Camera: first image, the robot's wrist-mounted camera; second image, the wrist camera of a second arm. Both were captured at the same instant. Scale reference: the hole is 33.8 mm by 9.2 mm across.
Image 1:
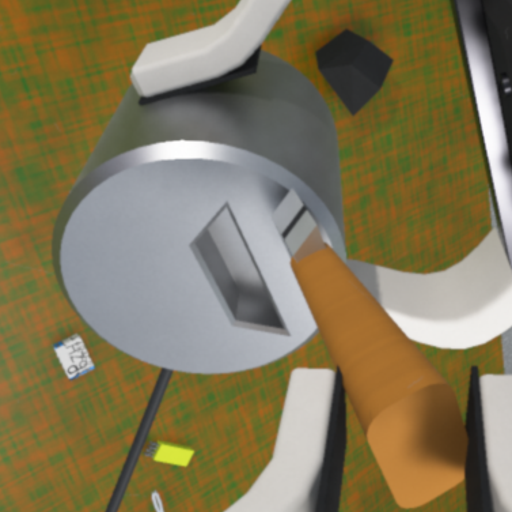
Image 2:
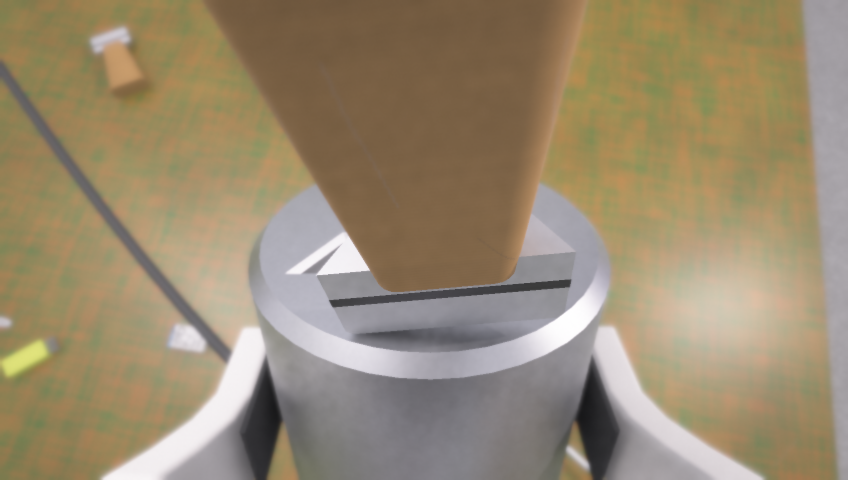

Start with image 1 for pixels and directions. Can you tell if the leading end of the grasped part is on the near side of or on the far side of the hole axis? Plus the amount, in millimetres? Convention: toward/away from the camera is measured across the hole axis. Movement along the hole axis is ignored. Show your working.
Image 1: tip at (299, 244), hole at (236, 280)
Image 2: tip at (452, 307), hole at (409, 251)
Let g be the gap along the axis, d the offset away from image 1's camera, and s the offset to the right in image 1
s ≈ 12.2 mm
In image 1 it looks -8.8 mm out along the axis: 0.6 g + 0.79 d - 0.05 s = -8.8
In image 2 it looks 5.5 mm across the axis (right is positive): -0.89 d - 0.45 s = 5.5
Solving: g = 2.6 mm, d = -12.3 mm
Final answer: Near side, 12.3 mm

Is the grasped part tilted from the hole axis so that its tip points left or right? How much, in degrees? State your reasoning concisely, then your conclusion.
Tip at (299, 244)
50 mm back along its center line: (407, 421)
If it were straight, that would be at (295, 438)
The difference has a component of 111.9 px right
At about 6.7 px/mm, that's 111.9 / 6.7 = 16.7 mm
Its back end leans asin(16.7 / 50) = 20° that way, so its tip points left
Final answer: Left, 20°

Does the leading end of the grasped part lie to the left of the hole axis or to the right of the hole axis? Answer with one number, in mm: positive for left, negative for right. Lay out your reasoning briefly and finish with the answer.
Tip at (299, 244), hole at (236, 280)
Gap along the axis ≈ 2.6 mm
Pushed straight in, it lands at (299, 237)
Its miss has a component of 59.5 px right
Scale that way ≈ 4.88 px/mm
Offset = 59.5 / 4.88 = 12.2 mm
Final answer: -12.2

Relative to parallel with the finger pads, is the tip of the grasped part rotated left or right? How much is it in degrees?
Left, 27°
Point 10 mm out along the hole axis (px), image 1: (232, 310)
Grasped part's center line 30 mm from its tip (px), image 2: (425, 132)
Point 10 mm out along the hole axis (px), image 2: (408, 197)
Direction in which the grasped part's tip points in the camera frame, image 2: [0.12, 0.60, 0.79]
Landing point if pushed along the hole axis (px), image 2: (451, 321)
